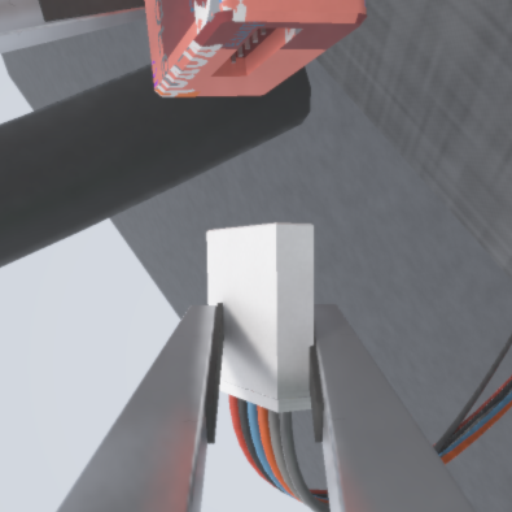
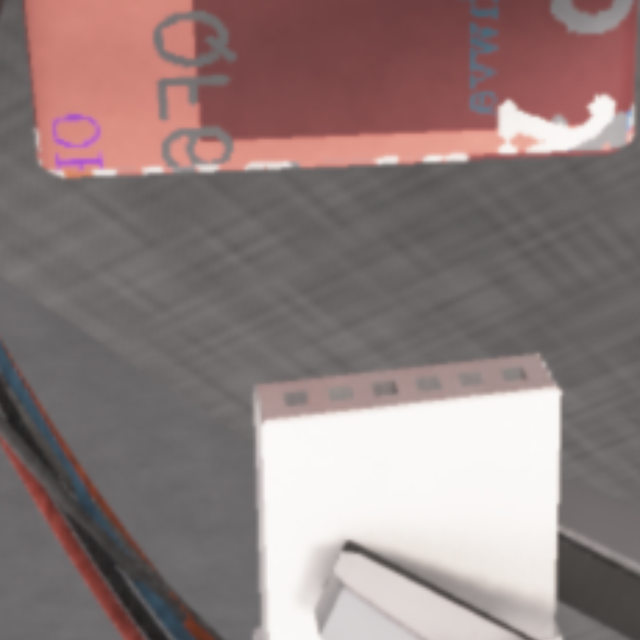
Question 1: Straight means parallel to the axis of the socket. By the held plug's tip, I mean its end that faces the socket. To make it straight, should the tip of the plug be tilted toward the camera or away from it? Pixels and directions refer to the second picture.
The tip should be tilted 4.9° toward the camera.
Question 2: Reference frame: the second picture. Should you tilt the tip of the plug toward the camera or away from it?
toward
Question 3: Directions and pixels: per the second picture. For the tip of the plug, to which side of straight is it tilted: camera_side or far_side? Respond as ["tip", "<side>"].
["tip", "far_side"]
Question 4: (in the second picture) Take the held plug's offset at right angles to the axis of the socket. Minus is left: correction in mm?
0.6 mm
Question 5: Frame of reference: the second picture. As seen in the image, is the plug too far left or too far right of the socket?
Too far left
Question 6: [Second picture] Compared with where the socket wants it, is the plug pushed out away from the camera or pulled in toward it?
Pulled in
